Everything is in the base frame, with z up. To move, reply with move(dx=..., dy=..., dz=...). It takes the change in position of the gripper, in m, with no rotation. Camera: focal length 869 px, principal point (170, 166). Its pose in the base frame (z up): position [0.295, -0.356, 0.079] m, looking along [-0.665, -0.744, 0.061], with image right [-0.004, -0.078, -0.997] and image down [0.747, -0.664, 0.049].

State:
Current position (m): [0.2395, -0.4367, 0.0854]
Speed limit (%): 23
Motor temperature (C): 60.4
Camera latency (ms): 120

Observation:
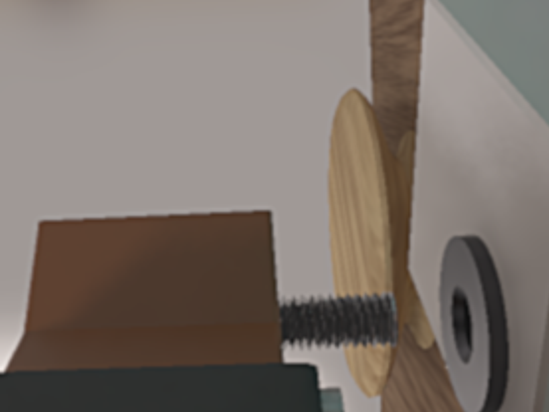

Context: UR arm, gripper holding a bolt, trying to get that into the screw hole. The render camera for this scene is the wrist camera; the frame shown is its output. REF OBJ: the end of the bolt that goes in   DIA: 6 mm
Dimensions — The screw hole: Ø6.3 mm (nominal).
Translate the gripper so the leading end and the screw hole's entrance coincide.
move(dx=0.0005, dy=-0.0007, dz=-0.0071)
